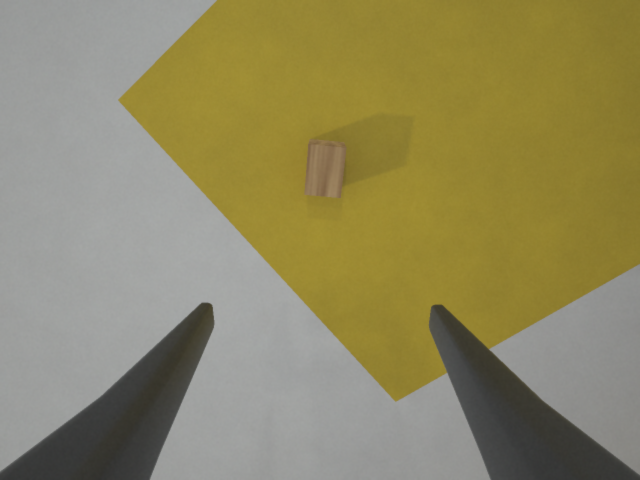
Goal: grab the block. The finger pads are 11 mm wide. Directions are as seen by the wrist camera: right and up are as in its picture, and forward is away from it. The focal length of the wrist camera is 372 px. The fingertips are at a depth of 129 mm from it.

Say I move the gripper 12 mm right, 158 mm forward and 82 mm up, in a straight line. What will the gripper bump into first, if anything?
The table

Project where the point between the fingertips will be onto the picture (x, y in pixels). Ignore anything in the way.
(336, 167)
